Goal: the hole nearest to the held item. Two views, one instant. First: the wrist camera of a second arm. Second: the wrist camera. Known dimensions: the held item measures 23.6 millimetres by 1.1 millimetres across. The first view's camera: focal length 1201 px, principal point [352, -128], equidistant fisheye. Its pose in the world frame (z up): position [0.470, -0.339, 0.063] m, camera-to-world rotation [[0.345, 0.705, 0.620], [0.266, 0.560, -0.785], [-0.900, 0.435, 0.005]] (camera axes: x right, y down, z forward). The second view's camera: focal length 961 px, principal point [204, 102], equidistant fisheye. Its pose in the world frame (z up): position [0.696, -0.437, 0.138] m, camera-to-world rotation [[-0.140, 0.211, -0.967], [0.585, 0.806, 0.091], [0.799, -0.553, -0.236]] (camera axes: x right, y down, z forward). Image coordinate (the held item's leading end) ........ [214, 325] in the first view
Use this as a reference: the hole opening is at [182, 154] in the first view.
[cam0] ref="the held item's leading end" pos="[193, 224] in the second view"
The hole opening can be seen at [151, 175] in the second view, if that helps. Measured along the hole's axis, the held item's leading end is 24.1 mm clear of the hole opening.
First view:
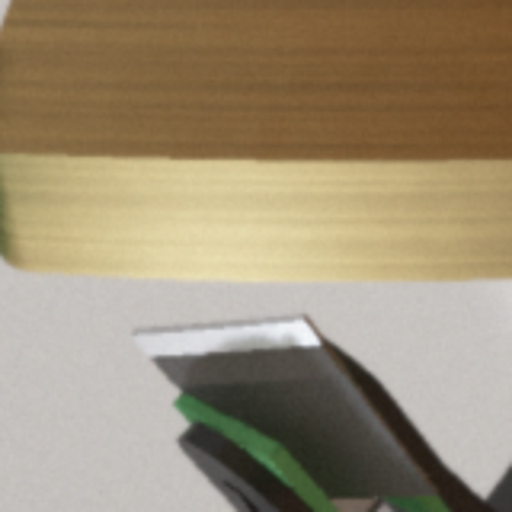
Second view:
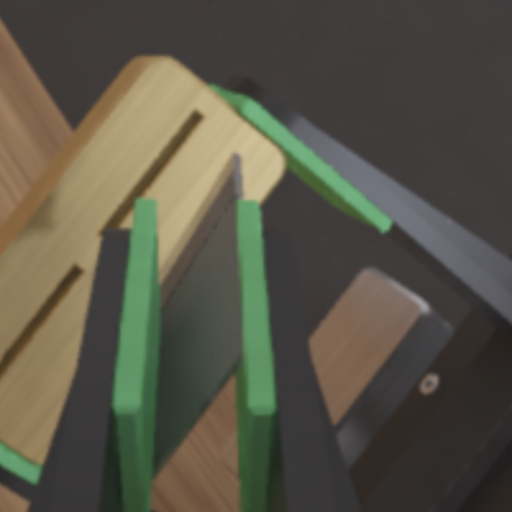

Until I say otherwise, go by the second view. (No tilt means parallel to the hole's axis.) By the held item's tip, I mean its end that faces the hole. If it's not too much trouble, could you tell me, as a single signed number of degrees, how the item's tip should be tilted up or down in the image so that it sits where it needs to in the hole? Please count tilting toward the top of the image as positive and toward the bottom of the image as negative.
-22°

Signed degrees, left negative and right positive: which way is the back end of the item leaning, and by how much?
-12°

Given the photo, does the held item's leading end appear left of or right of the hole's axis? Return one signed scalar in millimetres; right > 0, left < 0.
+1.4

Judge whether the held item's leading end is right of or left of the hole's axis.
Right

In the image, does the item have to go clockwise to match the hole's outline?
Yes.

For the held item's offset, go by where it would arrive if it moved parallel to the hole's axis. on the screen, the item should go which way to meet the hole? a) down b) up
b

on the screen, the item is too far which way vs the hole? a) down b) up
a

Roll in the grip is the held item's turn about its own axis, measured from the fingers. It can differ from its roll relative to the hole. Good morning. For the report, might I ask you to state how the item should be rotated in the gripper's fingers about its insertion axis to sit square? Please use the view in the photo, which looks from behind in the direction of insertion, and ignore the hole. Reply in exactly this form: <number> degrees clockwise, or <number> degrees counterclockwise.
28 degrees counterclockwise

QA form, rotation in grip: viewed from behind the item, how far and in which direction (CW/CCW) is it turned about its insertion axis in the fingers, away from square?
28° CW
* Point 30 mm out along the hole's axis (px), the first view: [206, 335]
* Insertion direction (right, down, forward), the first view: [0.00, -0.86, -0.51]
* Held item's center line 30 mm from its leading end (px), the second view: [190, 378]
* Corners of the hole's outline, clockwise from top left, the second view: [195, 109], [203, 116], [107, 241], [98, 234]
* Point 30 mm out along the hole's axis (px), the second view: [192, 206]
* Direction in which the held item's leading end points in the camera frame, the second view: [0.00, -0.43, 0.90]
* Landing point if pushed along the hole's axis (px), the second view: [160, 196]
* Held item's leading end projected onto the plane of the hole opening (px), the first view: [196, 176]

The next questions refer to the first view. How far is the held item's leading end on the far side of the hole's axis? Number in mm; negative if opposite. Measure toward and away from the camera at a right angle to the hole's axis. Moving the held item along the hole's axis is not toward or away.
-3.4

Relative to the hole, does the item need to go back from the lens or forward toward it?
Back from the lens, 3.4 mm.
